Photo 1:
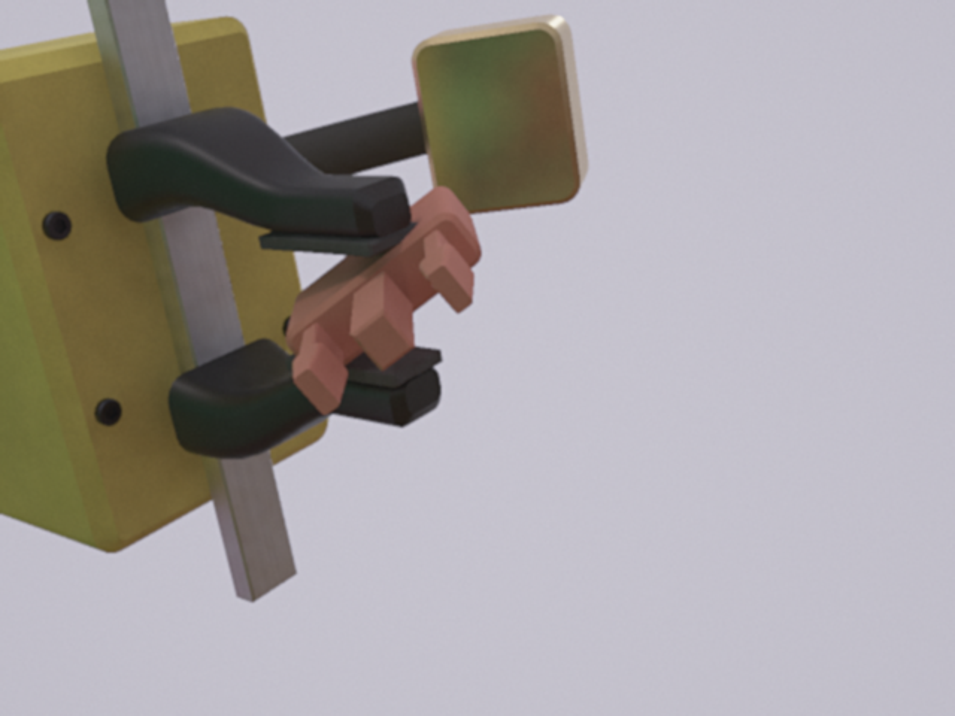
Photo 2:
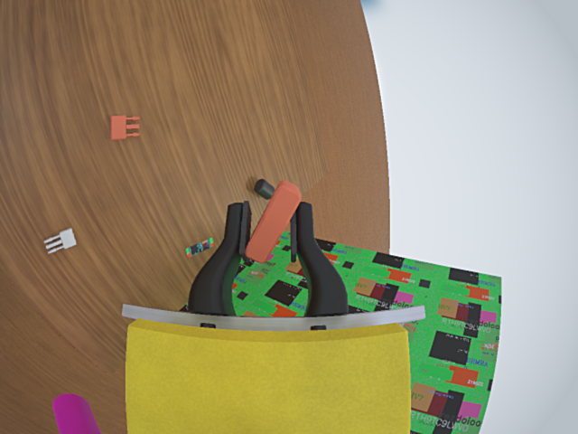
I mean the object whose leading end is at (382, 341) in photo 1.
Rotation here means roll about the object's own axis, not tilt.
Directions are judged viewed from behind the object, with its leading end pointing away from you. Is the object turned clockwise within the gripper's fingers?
yes

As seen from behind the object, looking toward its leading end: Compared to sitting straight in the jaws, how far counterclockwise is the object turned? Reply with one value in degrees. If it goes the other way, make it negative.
-29

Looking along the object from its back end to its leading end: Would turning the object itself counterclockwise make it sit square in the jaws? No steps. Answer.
yes

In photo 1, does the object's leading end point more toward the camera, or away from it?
toward

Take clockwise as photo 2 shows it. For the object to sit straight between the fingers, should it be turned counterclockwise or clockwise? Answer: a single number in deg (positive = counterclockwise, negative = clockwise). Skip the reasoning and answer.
29
